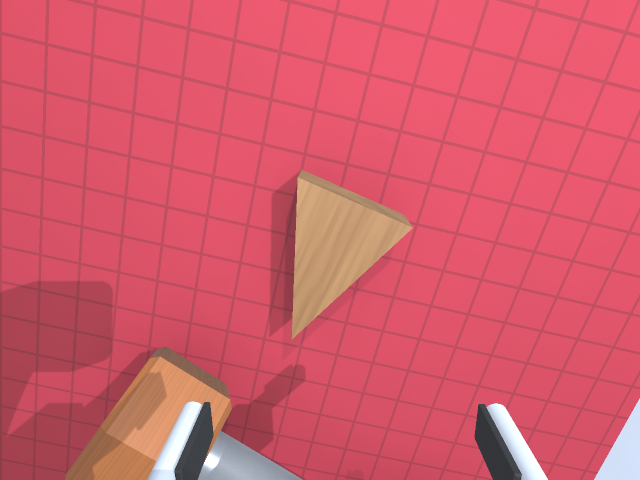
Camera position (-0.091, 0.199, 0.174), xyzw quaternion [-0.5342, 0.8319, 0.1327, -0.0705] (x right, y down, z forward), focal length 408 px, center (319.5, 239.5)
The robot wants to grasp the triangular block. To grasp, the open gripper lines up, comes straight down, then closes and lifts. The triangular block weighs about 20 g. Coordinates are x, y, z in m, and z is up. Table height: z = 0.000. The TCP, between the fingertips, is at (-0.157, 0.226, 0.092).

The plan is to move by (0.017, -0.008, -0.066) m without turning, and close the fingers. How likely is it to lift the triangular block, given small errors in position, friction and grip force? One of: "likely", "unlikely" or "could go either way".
unlikely

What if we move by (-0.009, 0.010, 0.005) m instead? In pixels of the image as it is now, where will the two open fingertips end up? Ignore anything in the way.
(188, 472) and (453, 475)

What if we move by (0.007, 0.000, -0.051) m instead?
(241, 302) and (420, 302)

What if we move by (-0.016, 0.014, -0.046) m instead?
(234, 374) and (409, 375)

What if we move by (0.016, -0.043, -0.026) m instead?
(343, 258) and (574, 257)

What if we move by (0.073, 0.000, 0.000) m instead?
(32, 139) and (355, 136)

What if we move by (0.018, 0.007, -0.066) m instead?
(220, 268) and (385, 267)
